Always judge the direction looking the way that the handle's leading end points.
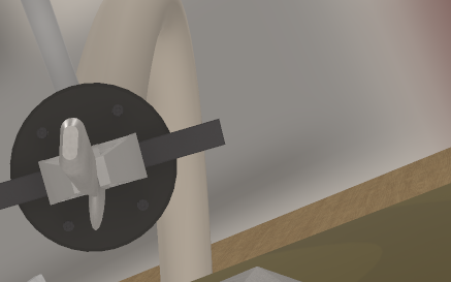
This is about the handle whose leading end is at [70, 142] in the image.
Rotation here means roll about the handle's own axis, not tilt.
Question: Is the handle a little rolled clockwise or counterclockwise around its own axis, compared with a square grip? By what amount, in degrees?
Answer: counterclockwise, 18°
